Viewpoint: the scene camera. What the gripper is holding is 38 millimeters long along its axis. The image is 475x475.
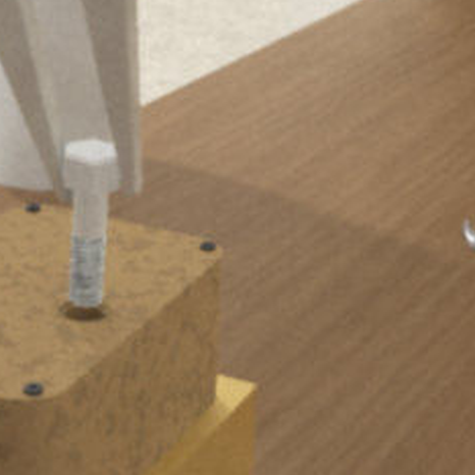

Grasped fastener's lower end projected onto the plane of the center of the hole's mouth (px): [85, 307]
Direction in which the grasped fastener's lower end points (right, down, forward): [-0.07, 0.92, 0.39]
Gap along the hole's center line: 2 mm
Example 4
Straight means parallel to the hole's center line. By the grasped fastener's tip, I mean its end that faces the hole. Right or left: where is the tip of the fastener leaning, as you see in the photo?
left
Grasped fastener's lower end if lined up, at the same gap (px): [85, 301]
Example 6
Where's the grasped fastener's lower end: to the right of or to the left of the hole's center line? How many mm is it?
0 mm
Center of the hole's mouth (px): [85, 310]
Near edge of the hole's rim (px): [84, 319]
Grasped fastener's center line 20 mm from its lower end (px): [89, 221]
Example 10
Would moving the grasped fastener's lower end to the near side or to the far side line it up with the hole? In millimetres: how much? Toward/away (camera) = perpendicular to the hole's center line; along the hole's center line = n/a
Near side, 1 mm
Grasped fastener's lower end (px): [85, 299]
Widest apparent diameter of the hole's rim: 41 px
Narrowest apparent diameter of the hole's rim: 18 px
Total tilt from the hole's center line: 3°
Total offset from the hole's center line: 1 mm
